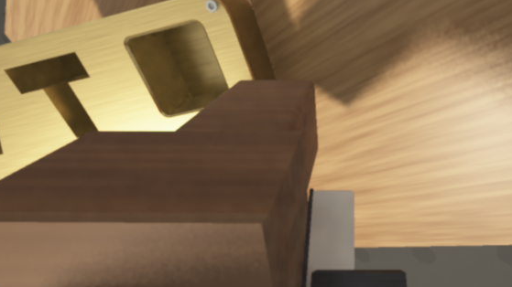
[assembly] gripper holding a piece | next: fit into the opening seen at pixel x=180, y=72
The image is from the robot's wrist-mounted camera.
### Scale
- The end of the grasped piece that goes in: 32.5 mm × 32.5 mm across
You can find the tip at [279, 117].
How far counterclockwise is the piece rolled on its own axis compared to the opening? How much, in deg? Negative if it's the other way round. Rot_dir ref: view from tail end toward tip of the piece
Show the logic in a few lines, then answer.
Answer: Across its tip, its midline runs from [242, 117] to [316, 117]
Matched to the opening, that would run from [244, 125] to [315, 110]
So it's rolled about 12° clockwise
Answer: -12
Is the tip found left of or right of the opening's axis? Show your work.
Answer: Tip at [279, 117], opening at [180, 72]
Gap along the axis ≈ 6.8 mm
Pushed straight in, it lands at [282, 112]
Its miss has a component of 94.5 px right
Scale that way ≈ 2.26 px/mm
Offset = 94.5 / 2.26 = 41.8 mm
Answer: right
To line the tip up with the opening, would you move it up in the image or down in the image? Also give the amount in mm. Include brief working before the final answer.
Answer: Tip at [279, 117], opening at [180, 72]
Gap along the axis ≈ 6.8 mm
Pushed straight in, it lands at [282, 112]
Its miss has a component of 41.2 px down in the image
Scale that way ≈ 2.3 px/mm
Offset = 41.2 / 2.3 = 17.9 mm
Answer: up, 17.9 mm
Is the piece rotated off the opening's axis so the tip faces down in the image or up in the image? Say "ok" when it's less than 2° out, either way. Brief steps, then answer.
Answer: Tip at [279, 117]
50 mm back along its center line: [247, 170]
If it were straight, that would be at [249, 171]
The difference has a component of 1.2 px up in the image
At about 2.87 px/mm, that's 1.2 / 2.87 = 0.4 mm
Its tail end leans asin(0.4 / 50) = 0° that way
Answer: ok
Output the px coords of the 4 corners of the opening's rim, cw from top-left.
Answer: [123, 40], [199, 20], [232, 101], [164, 117]
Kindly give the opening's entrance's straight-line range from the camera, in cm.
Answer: 17.2 cm
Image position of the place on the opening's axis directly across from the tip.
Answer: [173, 75]
